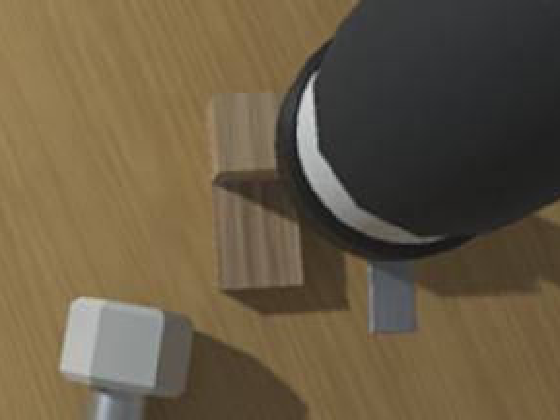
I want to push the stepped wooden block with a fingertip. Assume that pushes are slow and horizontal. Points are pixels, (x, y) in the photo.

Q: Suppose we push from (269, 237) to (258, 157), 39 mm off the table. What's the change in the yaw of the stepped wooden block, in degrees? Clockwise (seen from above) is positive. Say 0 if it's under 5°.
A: 0
